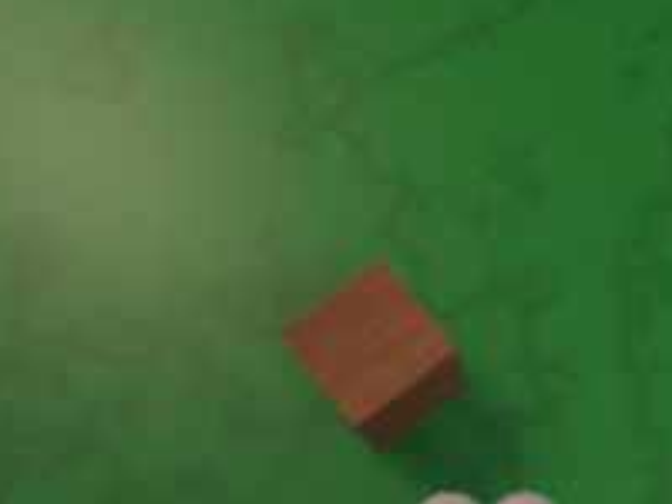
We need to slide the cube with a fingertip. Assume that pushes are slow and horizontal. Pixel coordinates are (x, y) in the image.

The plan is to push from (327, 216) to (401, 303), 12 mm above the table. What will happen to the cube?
It slides, and turns clockwise by about 40° (seen from above).
